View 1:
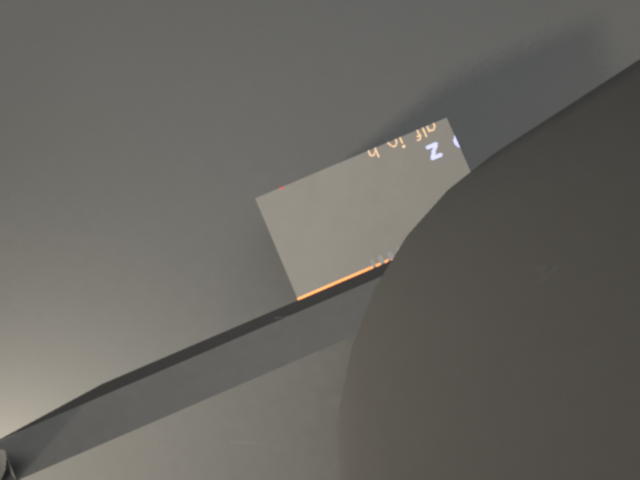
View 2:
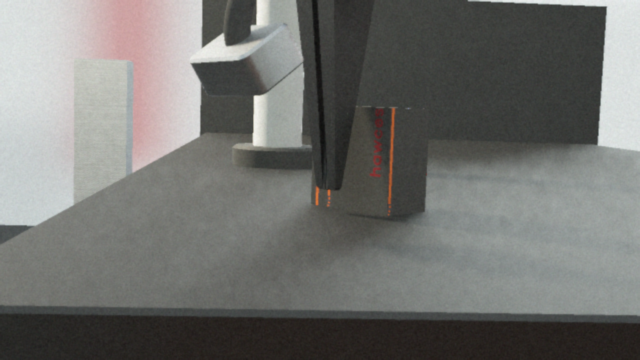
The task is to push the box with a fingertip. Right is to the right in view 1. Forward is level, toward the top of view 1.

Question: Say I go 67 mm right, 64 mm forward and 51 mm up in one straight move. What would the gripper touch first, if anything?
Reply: The box
